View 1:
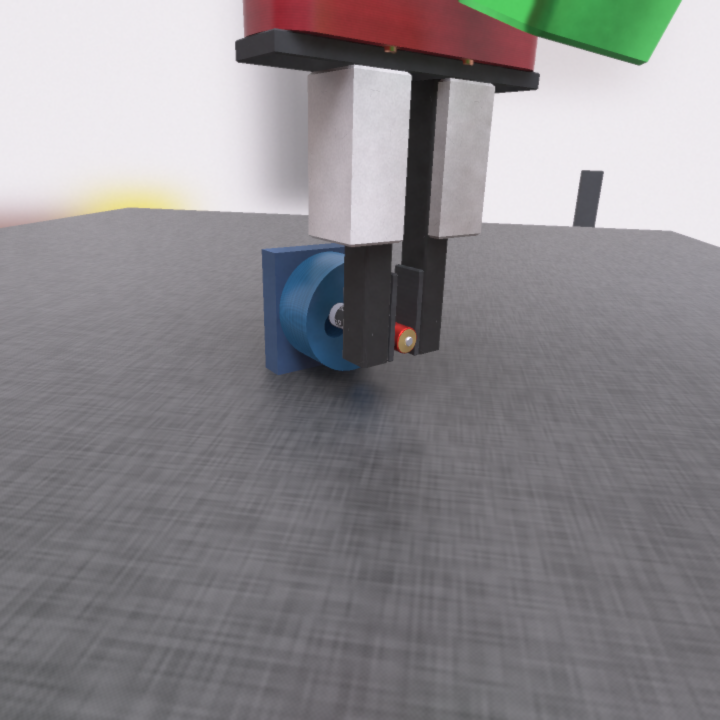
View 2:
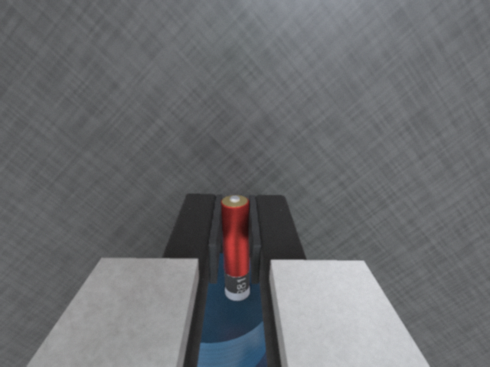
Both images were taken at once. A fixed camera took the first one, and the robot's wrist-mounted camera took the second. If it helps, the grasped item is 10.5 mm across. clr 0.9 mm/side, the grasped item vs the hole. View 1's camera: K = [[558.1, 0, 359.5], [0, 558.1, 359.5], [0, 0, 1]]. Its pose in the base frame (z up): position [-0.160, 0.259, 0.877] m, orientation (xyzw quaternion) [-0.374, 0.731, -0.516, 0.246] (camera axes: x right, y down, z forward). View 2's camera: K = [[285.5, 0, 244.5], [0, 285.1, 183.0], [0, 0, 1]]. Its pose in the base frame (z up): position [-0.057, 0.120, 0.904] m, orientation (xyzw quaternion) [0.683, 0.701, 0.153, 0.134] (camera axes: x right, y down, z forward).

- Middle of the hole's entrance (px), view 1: (335, 324)
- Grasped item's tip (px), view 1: (338, 314)
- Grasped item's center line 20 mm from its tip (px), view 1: (367, 325)
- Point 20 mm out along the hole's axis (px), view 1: (362, 336)
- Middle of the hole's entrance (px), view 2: (237, 286)
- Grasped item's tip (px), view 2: (237, 292)
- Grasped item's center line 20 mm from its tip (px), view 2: (236, 253)
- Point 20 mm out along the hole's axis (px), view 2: (238, 249)
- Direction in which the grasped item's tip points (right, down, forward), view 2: [0.01, 0.92, 0.39]
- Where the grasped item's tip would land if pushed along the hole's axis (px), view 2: (237, 294)
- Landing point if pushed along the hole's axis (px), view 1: (336, 313)
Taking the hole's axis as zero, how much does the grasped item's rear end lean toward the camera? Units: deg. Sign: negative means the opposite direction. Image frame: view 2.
-0.5
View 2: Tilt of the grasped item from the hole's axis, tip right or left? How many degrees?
2.5 deg right
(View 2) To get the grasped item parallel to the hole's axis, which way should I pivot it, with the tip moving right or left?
Left
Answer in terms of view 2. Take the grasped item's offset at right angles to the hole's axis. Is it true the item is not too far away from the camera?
Yes
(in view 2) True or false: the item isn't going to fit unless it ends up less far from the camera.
False
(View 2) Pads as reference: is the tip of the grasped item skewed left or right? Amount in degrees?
2.5 deg right
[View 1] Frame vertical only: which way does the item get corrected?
Toward the bottom
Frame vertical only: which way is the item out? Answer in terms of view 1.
Toward the top
